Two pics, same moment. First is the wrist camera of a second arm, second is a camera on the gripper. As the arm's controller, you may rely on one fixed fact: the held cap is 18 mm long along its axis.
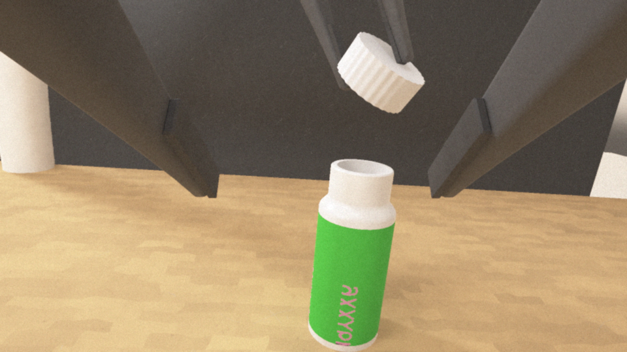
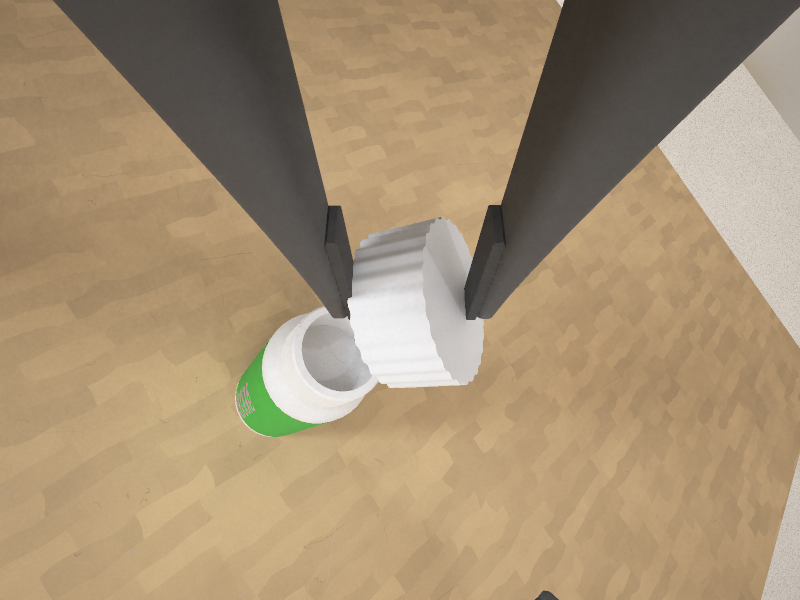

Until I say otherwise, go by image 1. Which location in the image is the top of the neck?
(362, 166)
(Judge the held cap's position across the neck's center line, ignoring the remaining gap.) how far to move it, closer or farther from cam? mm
closer, 1.0 mm
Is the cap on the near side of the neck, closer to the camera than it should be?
No
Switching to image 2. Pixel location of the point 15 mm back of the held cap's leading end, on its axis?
(445, 301)
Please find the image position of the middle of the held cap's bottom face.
(392, 309)
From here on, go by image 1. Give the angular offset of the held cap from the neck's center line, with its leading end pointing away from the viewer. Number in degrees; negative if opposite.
19
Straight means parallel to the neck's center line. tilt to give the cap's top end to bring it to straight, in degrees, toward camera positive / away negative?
-19°
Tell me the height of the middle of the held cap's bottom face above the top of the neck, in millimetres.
42.9 mm
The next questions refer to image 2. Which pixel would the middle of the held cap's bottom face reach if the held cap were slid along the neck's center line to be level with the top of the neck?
(337, 348)
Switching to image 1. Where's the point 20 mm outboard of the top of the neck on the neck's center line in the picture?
(366, 130)
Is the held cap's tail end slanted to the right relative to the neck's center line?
yes
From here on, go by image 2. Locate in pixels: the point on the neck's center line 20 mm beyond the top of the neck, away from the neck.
(364, 334)
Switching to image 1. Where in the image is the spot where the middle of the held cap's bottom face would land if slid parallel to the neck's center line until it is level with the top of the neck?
(360, 166)
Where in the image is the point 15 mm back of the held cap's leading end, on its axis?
(388, 63)
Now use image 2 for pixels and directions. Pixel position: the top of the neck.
(341, 350)
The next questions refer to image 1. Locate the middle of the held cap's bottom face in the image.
(369, 86)
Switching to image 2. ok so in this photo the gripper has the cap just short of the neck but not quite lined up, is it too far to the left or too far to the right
too far to the left
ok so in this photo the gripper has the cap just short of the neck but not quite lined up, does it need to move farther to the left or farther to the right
farther to the right
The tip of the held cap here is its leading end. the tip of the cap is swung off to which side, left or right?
left
